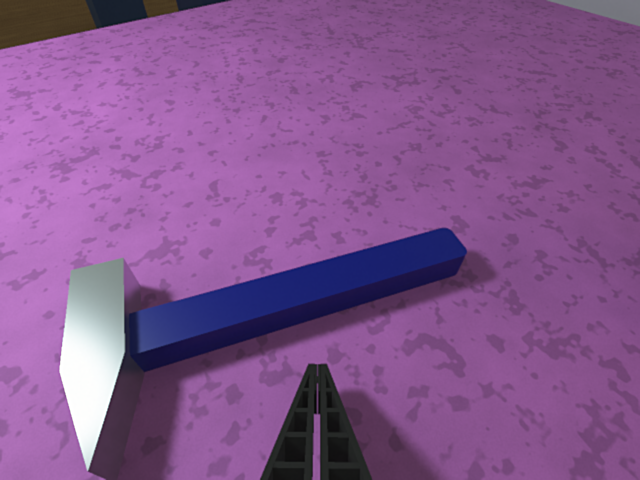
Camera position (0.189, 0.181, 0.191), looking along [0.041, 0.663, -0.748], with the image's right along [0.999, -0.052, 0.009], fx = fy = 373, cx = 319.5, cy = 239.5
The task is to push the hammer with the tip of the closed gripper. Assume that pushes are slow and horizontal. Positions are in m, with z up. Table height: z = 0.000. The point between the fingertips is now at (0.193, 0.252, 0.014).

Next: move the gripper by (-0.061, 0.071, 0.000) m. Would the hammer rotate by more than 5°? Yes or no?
Yes

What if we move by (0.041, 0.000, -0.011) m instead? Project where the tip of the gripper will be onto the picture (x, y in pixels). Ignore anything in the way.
(398, 379)

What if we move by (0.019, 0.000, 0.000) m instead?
(357, 372)

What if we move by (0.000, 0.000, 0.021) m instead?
(317, 356)
